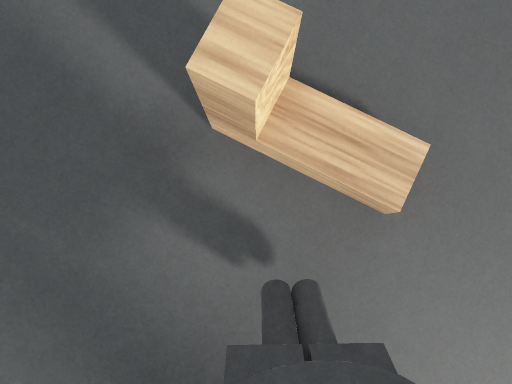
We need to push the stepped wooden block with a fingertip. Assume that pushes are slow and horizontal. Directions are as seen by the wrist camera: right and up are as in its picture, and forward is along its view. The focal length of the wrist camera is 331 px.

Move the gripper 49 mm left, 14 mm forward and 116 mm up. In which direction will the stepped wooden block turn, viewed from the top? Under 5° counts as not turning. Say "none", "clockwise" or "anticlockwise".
clockwise
